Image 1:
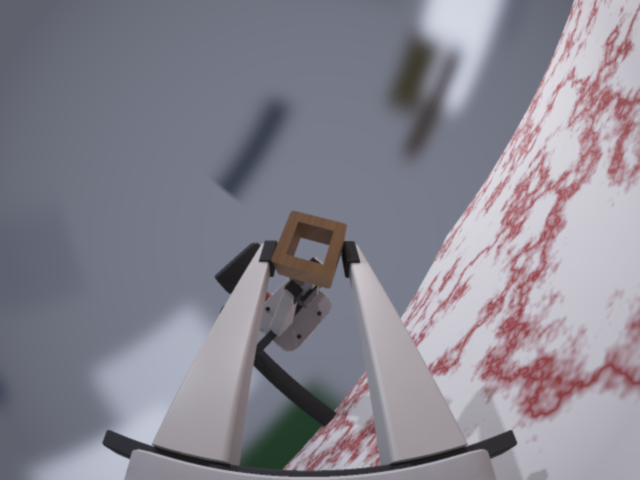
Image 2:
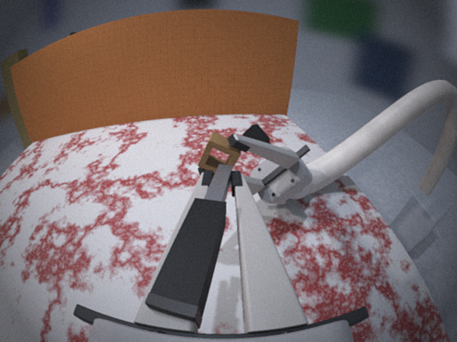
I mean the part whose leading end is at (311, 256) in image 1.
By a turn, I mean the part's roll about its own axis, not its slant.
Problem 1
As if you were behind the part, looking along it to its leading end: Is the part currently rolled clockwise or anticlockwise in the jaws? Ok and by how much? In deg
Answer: Clockwise, 17.1 degrees

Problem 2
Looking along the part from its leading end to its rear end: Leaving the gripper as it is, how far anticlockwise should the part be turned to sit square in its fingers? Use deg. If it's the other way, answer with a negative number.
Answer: -17.1

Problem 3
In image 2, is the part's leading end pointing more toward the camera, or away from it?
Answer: Toward
